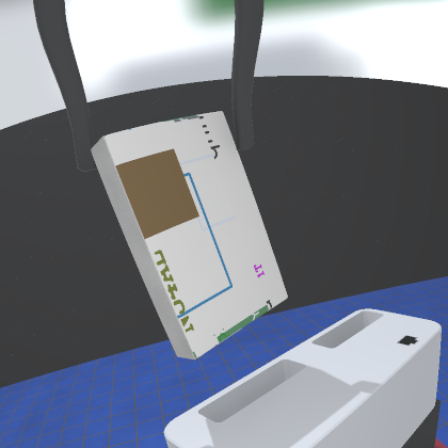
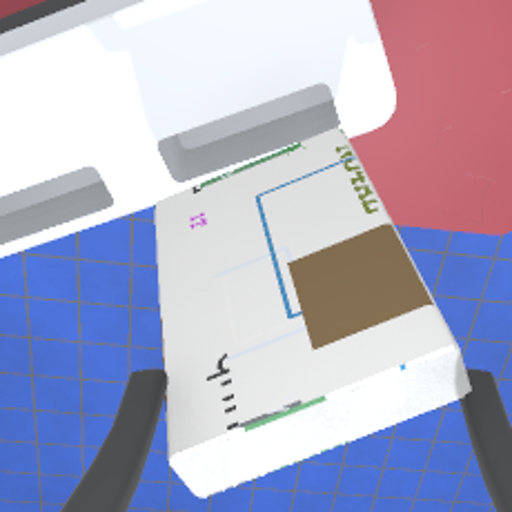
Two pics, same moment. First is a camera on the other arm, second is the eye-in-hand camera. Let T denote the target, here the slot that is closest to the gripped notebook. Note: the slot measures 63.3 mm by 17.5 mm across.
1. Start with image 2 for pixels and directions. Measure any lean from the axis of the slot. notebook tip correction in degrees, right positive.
10
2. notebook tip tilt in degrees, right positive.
-10
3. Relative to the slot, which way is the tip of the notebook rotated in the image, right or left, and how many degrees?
Left, 10 degrees
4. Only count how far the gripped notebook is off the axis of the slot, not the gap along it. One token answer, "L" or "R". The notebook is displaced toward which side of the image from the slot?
R
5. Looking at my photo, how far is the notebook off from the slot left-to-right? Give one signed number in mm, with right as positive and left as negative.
+3.3 mm
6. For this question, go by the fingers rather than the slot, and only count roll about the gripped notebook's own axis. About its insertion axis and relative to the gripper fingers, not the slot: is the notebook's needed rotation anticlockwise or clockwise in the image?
clockwise
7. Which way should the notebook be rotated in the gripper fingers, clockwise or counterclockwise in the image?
Clockwise
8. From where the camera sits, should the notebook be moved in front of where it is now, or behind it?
in front
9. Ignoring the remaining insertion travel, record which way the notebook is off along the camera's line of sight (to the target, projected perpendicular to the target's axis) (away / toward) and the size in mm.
Away, 3.0 mm
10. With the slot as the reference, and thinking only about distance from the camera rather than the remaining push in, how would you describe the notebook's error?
Further from the camera than the target
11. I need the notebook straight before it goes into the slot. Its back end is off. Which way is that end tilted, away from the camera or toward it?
Away from the camera.
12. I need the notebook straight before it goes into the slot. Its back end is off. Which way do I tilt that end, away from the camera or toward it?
Toward the camera.
